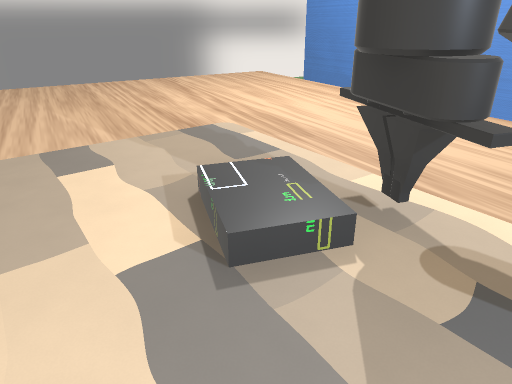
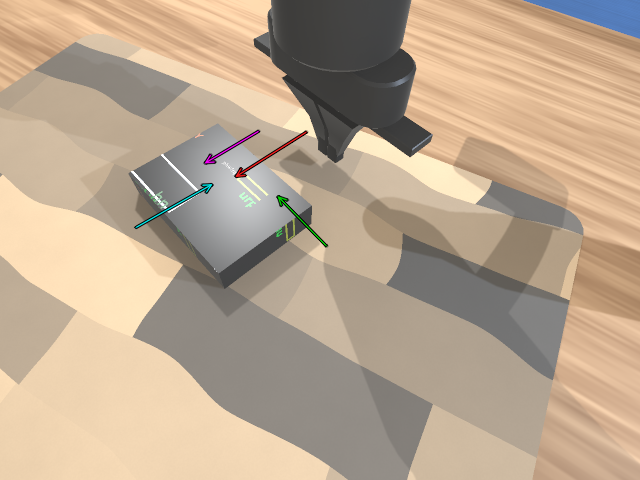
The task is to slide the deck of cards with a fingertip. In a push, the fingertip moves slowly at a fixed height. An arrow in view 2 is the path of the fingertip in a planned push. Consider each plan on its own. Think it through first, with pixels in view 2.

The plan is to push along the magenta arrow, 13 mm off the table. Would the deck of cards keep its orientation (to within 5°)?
Center of mass: [220, 198]
Path: [258, 131] to [205, 162]
Looking along the push, its line passes 29 mm right of the center of mass.
Pushing on the right turns it counterclockwise.
Answer: No

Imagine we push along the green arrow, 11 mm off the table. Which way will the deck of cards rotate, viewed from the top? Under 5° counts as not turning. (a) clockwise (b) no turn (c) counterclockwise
Center of mass: [220, 198]
Path: [326, 245] to [278, 197]
Looking along the push, its line passes 28 mm right of the center of mass.
Pushing on the right turns it counterclockwise.
Answer: c
